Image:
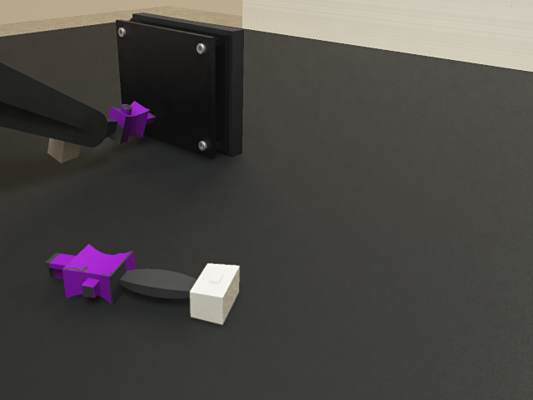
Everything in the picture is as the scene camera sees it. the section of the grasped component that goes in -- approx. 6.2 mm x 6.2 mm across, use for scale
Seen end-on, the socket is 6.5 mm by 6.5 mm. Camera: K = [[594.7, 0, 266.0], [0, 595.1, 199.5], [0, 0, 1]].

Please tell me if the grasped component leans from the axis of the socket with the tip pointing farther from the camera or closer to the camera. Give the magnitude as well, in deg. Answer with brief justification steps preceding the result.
If it were straight, the grasped component would be seen about 53° from end-on
It's seen about 46° from end-on
Its tail end leans 53 - 46 = 7° closer to the camera, so its tip points farther from the camera
Answer: 7 degrees farther
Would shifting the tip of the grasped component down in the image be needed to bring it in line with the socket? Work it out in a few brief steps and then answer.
Tip at [151, 116], socket at [149, 113]
Gap along the axis ≈ 0.5 mm
Pushed straight in, it lands at [152, 116]
Its miss has a component of 2.8 px down in the image
Scale that way ≈ 1.97 px/mm
Offset = 2.8 / 1.97 = 1.4 mm
Answer: no
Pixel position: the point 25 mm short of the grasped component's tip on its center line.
[115, 125]
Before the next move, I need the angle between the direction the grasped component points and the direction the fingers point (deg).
27
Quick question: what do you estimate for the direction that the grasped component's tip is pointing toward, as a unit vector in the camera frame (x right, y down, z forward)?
[0.55, -0.29, 0.79]
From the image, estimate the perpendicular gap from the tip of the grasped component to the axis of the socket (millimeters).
1.9
